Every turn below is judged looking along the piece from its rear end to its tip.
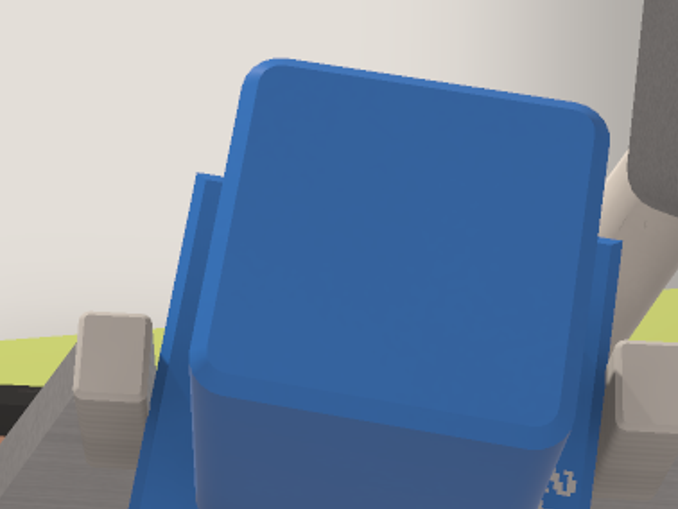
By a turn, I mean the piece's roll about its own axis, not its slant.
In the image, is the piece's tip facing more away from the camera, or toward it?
toward

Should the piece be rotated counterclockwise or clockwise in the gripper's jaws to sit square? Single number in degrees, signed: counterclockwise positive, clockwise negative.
-7
